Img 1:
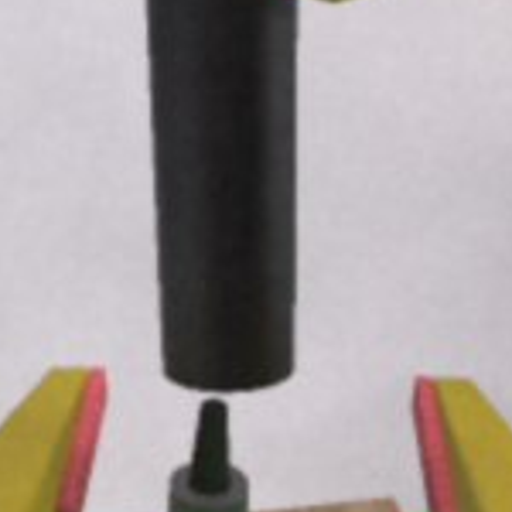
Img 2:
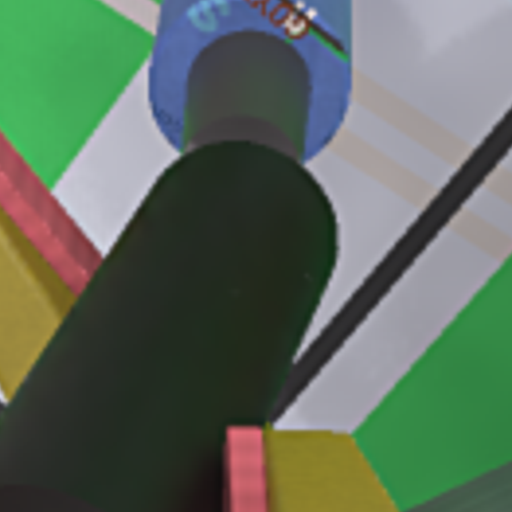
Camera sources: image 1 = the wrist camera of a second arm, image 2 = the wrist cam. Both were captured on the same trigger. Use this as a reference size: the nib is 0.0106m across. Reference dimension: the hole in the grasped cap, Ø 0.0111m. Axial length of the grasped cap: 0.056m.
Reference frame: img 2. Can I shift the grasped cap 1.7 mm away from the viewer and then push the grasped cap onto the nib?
No. Tilt the grasped cap's rear end 9° to the right and 5° away from the viewer, pivoting on its leading end. Then make that move, and slide it straight on.
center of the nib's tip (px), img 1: [213, 405]
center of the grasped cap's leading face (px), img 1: [228, 371]
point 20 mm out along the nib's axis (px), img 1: [223, 237]
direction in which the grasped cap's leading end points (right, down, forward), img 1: [0.03, 0.92, 0.39]
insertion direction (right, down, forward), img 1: [-0.05, 0.84, 0.54]
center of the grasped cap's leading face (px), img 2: [239, 235]
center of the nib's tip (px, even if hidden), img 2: [234, 232]
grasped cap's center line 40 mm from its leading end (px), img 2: [106, 478]
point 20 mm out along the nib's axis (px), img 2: [221, 364]
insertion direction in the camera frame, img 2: [0.14, -0.57, 0.81]
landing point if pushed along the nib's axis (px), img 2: [241, 212]
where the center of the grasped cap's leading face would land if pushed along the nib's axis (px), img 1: [226, 401]
